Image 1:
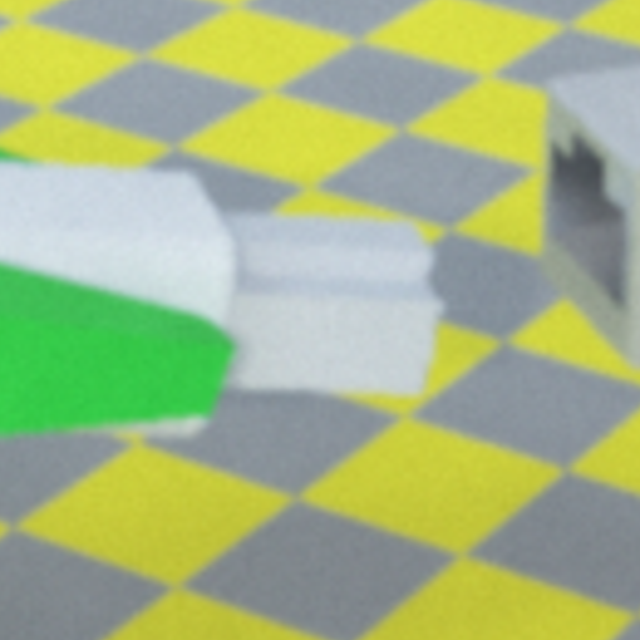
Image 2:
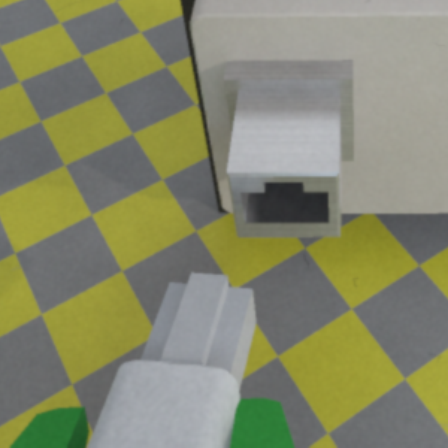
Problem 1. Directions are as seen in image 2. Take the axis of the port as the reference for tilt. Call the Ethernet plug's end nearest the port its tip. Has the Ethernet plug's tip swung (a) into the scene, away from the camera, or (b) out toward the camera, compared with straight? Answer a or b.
a

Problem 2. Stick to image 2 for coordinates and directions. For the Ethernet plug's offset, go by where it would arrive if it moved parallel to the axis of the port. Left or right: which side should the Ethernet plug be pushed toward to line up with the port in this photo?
right

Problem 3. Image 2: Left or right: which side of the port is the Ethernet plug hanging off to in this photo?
left

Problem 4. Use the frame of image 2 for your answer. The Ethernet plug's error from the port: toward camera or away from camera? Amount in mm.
Away from camera, 11.2 mm.

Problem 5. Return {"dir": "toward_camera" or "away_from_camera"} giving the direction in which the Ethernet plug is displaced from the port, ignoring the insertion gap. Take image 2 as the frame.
{"dir": "away_from_camera"}

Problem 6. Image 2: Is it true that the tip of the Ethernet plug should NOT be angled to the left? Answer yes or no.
no

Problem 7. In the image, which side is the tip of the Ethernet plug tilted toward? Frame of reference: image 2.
Right
